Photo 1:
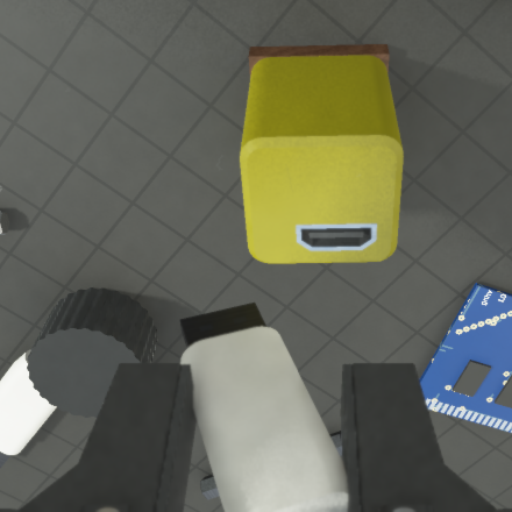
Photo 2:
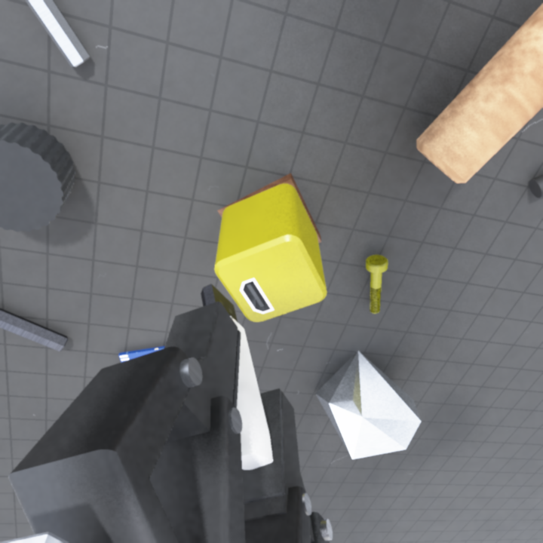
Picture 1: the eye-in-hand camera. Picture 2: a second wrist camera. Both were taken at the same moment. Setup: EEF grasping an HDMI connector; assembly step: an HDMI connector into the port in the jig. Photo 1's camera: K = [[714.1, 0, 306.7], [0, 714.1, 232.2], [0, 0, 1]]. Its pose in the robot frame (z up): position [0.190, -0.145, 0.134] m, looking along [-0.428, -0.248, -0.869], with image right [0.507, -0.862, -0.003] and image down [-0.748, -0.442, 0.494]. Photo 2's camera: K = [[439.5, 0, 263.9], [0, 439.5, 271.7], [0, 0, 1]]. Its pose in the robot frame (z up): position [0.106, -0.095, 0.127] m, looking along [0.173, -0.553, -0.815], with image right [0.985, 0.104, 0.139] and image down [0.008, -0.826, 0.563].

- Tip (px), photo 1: x=218, y=319
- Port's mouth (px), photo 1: x=336, y=237
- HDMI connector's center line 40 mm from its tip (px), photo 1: x=286, y=491
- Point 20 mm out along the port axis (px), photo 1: x=339, y=305
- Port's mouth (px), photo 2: x=255, y=297
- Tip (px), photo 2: x=215, y=297
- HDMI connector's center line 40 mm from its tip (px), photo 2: x=245, y=439
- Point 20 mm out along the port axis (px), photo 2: x=254, y=340
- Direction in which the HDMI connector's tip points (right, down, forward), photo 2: [-0.23, -0.79, 0.57]
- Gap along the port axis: 21.9 mm
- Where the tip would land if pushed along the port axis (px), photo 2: x=221, y=251
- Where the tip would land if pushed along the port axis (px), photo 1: x=228, y=243
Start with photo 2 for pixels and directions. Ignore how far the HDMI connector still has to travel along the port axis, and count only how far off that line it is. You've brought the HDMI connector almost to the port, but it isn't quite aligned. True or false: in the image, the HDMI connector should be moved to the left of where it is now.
False
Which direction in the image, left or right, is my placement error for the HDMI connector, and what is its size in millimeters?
Left, 12.3 mm
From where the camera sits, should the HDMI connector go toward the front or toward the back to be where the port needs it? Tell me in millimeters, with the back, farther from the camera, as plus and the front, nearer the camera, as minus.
+18.6 mm
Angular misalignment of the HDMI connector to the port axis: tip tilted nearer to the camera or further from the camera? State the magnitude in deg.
Nearer, 14 deg
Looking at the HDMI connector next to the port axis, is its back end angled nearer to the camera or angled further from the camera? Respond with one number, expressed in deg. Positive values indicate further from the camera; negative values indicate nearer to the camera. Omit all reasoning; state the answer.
14
